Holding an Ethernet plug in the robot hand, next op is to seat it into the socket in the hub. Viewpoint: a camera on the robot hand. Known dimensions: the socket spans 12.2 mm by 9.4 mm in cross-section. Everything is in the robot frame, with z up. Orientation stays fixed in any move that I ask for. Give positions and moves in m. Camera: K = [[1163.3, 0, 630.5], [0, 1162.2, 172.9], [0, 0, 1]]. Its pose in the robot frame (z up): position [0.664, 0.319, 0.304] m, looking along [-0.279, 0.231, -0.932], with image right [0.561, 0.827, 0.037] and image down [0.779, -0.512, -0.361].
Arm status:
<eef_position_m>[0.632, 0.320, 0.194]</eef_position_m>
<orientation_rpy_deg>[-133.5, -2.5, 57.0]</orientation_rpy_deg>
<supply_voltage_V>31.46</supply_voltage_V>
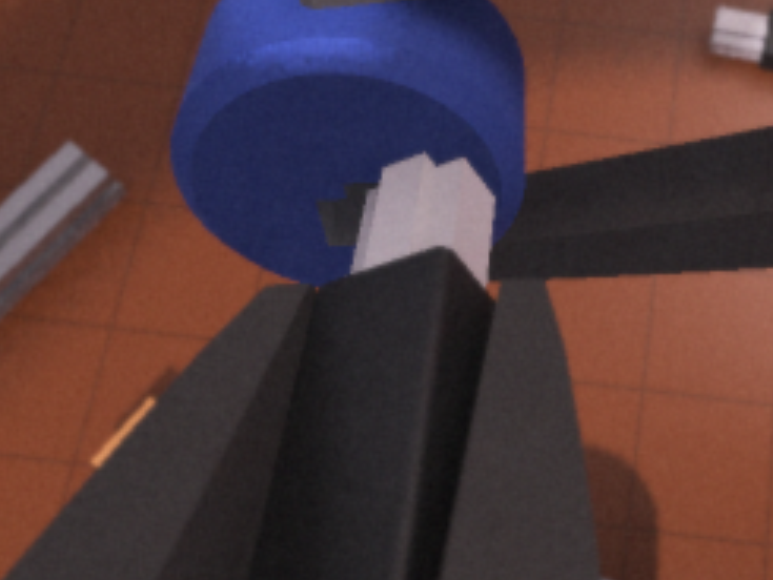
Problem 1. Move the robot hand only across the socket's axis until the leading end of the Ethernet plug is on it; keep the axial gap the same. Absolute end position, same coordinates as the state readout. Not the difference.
[0.630, 0.314, 0.190]
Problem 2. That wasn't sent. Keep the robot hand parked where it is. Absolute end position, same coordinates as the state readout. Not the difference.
[0.632, 0.320, 0.194]
